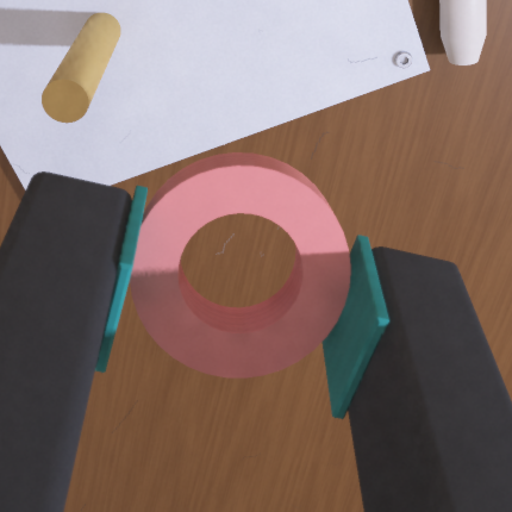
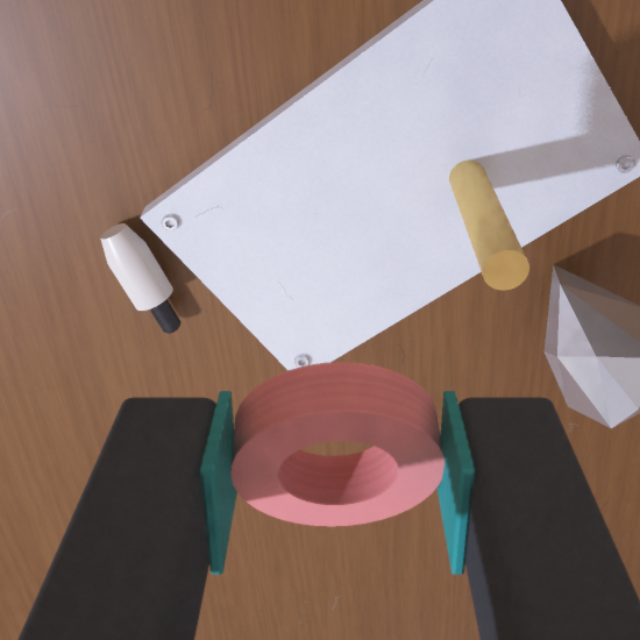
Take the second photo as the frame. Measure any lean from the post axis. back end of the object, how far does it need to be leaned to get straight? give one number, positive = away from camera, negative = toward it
-14°
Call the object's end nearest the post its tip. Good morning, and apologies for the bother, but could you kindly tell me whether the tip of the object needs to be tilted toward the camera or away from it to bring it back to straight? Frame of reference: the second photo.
Away
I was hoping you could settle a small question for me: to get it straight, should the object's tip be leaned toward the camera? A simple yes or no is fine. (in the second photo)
No
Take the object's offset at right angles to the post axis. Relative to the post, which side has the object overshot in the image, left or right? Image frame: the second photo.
Left
